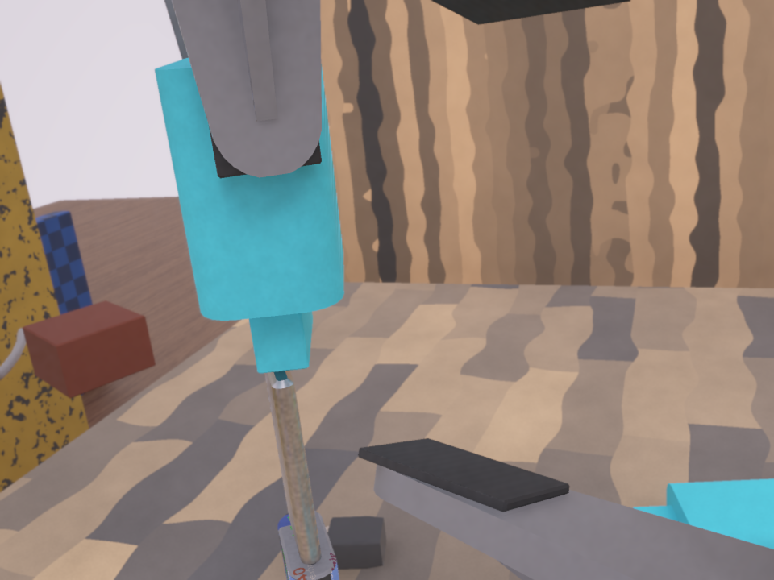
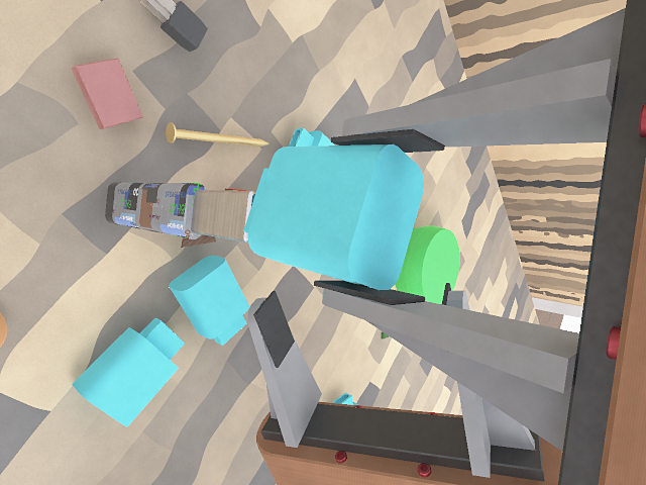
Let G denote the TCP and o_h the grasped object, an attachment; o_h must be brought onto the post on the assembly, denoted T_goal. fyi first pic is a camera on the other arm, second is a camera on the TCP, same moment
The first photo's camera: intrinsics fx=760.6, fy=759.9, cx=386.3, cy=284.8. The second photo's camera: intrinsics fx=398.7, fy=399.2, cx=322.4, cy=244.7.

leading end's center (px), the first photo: (287, 344)
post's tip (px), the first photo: (276, 363)
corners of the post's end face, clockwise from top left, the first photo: (265, 349), (276, 347), (288, 379), (276, 381)
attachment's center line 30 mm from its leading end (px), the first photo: (264, 193)
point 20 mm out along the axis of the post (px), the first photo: (259, 261)
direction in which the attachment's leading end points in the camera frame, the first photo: [0.09, 0.93, 0.35]
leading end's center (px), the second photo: (263, 203)
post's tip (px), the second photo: (252, 217)
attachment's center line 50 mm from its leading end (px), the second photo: (377, 218)
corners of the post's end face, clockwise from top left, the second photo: (252, 193), (257, 194), (252, 240), (247, 239)
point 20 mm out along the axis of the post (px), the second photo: (290, 221)
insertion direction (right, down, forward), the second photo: [-0.72, -0.11, 0.68]
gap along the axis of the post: 1.3 mm
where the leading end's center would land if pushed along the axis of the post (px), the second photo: (261, 203)
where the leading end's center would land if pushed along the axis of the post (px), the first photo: (288, 350)

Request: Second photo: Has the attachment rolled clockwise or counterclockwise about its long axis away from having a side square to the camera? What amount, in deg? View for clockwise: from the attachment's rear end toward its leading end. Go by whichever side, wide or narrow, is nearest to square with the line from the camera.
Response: clockwise, 14°

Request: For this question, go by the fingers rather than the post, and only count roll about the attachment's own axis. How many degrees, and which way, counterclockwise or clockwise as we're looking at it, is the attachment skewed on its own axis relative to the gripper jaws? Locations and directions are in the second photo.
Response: 13 degrees clockwise

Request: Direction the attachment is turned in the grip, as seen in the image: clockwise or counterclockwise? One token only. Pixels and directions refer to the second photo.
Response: clockwise

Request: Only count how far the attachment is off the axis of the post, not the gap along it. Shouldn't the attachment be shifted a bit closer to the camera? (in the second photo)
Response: Yes

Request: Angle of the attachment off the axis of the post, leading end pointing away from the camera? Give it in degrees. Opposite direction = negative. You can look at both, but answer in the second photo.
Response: 0

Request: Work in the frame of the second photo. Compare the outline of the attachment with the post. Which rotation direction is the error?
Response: Clockwise

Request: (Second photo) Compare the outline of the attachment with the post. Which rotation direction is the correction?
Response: Counterclockwise

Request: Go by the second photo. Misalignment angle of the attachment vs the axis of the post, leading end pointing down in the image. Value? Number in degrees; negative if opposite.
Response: -2

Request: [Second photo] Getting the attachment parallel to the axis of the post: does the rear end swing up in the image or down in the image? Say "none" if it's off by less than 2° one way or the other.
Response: up
